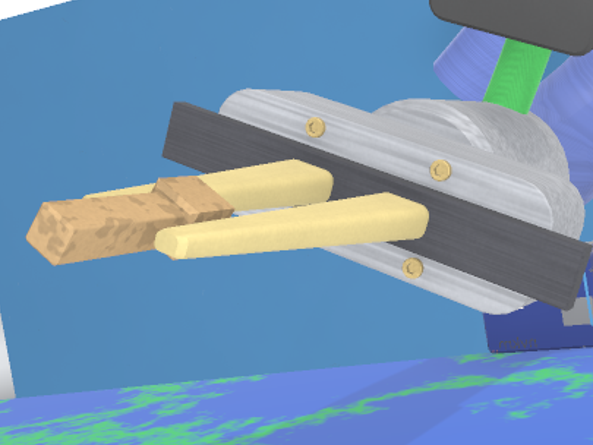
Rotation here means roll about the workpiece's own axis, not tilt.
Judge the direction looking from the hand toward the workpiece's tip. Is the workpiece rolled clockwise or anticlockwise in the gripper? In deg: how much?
Anticlockwise, 17.4°

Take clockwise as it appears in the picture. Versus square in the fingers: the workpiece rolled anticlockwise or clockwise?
Clockwise

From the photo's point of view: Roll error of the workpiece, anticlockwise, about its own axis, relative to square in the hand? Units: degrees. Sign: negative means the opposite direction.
-17.4
